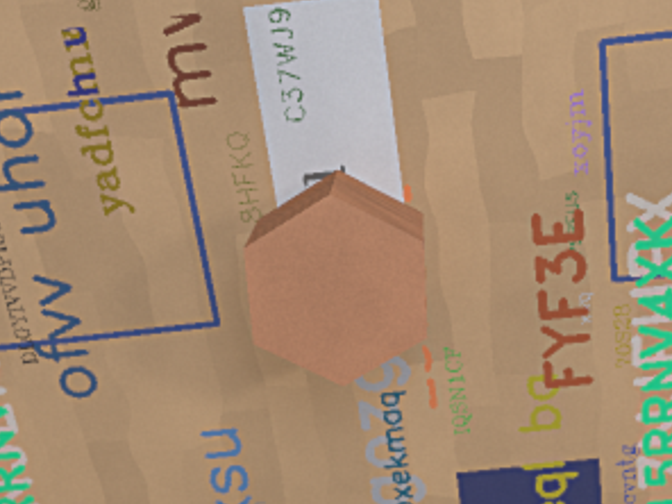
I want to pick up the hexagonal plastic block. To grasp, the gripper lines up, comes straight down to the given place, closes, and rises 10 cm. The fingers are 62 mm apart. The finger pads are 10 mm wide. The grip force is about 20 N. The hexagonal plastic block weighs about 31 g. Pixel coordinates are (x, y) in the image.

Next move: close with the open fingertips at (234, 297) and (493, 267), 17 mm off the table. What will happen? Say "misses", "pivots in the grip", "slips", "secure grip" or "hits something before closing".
secure grip
